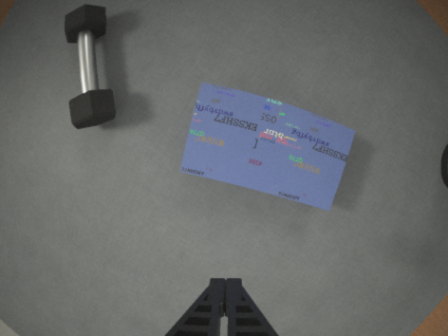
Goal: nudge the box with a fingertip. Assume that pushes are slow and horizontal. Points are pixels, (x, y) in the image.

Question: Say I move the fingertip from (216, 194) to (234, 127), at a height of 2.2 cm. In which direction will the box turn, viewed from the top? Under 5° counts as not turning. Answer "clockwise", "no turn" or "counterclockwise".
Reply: clockwise
